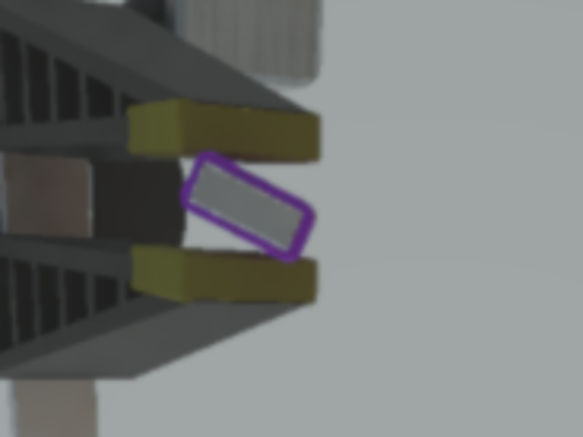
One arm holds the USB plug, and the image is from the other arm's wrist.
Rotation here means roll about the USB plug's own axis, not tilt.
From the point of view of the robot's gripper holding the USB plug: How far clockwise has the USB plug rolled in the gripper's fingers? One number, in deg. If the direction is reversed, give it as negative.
-23
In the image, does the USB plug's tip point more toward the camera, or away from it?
toward
